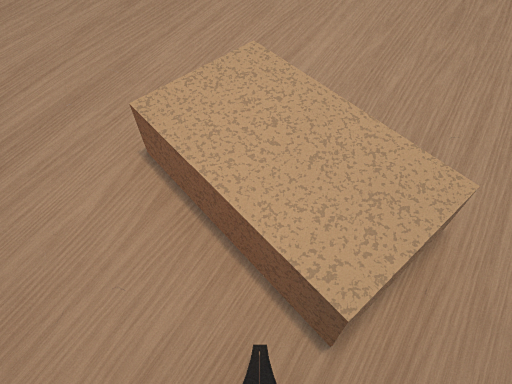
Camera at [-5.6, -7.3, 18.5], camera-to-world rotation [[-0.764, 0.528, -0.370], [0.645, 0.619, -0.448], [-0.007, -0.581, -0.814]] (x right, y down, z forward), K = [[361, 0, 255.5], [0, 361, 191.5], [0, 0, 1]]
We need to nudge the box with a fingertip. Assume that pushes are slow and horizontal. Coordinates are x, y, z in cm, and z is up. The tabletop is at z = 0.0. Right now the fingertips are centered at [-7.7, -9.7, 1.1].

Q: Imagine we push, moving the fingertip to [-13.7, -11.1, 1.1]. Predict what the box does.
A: It slides, and turns counterclockwise by about 15° (seen from above).
